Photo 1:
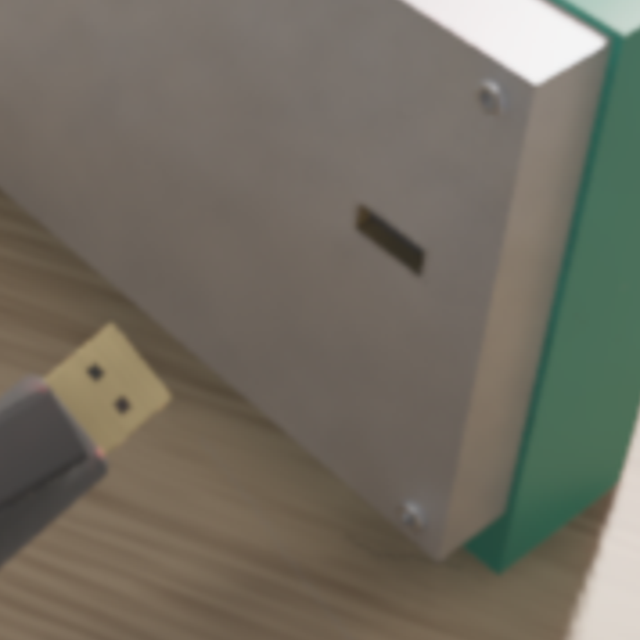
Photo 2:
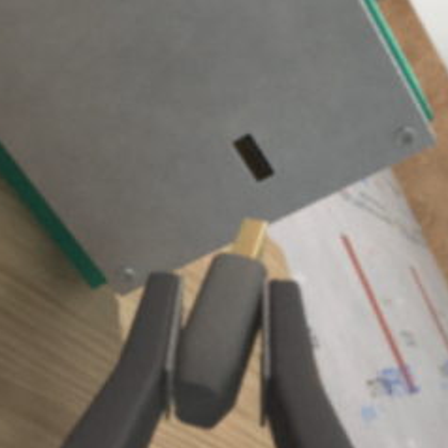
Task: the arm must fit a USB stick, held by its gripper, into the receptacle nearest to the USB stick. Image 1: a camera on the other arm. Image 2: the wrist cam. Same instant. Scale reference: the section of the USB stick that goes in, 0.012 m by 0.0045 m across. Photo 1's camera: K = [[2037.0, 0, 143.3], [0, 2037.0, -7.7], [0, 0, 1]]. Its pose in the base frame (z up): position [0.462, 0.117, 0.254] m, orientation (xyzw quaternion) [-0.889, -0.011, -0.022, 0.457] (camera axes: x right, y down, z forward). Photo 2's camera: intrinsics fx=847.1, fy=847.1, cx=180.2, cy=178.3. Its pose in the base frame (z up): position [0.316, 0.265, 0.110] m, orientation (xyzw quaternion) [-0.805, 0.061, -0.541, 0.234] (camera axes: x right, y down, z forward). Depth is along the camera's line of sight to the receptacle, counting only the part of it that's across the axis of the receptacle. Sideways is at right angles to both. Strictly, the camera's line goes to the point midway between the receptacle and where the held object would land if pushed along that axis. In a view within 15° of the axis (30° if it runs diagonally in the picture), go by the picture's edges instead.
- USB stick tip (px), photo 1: (138, 362)
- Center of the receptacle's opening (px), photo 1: (390, 239)
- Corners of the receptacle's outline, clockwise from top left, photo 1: (359, 201), (426, 250), (421, 278), (355, 229)
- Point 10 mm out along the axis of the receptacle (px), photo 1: (339, 270)
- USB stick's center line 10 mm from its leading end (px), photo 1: (79, 413)
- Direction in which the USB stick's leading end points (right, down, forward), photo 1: [0.73, -0.56, 0.38]
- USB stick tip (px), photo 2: (254, 243)
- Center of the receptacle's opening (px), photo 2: (253, 158)
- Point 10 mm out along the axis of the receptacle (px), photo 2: (253, 177)
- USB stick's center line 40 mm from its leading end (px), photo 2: (195, 404)
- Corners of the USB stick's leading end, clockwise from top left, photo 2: (244, 217), (267, 221), (264, 268), (242, 264)
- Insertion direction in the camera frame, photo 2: [0.08, -0.46, 0.88]
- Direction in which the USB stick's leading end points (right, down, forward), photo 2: [0.30, -0.57, 0.77]
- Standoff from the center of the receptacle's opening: 43.8 mm
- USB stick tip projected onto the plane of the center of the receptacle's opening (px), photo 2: (254, 145)
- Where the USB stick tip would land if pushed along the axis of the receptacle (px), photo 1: (377, 219)
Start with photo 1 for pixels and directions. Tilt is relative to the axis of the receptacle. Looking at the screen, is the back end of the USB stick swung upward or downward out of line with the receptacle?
downward
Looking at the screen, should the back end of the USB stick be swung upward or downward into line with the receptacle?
upward
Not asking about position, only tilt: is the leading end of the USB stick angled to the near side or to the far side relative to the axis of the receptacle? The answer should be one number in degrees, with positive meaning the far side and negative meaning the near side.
-13
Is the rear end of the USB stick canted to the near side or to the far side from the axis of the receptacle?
Far side
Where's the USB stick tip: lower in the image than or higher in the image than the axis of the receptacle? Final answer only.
Higher
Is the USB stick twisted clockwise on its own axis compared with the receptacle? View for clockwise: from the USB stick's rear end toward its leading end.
Yes
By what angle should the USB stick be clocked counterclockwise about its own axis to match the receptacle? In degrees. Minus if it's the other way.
33
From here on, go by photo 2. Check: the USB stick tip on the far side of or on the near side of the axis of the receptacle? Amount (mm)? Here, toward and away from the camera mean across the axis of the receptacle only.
Near side, 3.2 mm
